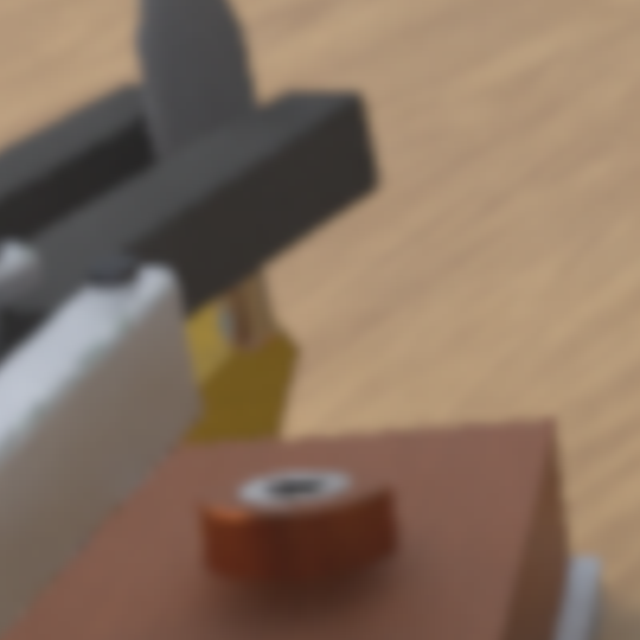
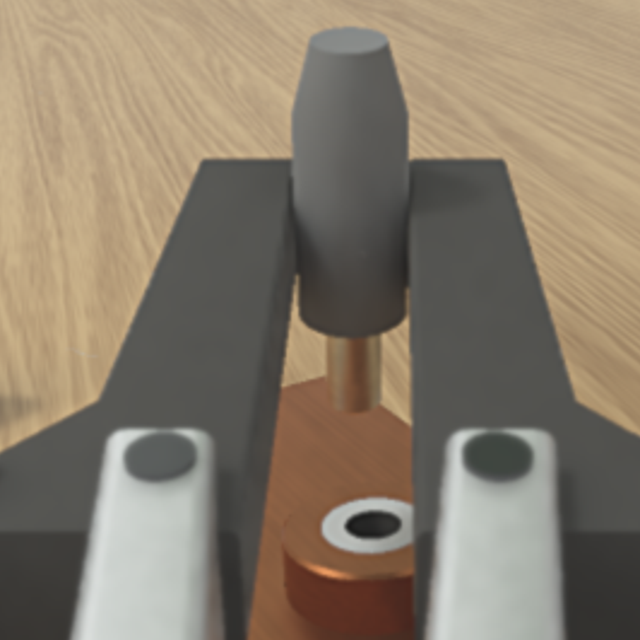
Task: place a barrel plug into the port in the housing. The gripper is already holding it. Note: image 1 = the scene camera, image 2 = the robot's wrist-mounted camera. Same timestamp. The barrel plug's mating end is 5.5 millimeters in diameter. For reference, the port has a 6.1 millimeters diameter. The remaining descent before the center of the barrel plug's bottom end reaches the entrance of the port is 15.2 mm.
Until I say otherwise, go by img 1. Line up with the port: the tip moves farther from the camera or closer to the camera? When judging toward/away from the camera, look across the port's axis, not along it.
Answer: Farther

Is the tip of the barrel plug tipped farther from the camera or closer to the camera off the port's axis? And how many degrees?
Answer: 9° farther

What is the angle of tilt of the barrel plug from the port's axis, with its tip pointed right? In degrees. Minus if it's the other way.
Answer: 4

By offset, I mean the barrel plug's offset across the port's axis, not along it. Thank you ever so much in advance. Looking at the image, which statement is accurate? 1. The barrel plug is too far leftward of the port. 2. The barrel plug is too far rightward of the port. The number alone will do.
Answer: 1

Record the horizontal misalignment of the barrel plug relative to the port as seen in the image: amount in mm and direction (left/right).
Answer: 2.5 mm left

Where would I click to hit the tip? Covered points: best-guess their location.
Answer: (250, 341)

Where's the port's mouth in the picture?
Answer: (294, 487)

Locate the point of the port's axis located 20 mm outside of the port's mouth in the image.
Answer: (270, 288)

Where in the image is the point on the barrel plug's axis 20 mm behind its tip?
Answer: (211, 149)

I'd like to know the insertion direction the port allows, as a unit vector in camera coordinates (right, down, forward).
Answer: [0.13, 0.99, 0.11]

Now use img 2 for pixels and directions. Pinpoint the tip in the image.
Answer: (354, 404)

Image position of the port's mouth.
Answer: (373, 525)

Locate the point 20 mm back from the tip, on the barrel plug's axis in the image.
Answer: (351, 226)

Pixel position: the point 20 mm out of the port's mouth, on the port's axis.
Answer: (365, 349)

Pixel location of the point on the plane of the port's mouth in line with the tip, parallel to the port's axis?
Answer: (361, 537)

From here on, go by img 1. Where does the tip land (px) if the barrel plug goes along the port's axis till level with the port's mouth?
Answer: (269, 493)
